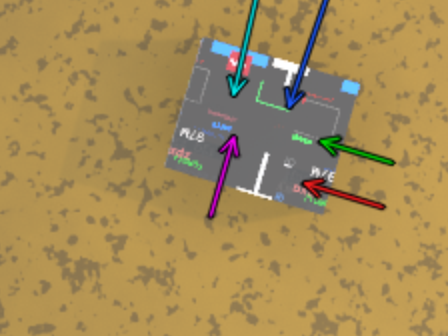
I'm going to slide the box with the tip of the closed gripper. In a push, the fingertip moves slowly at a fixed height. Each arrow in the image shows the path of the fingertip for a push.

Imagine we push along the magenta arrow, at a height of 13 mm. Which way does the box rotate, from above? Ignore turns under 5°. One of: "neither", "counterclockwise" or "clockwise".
clockwise
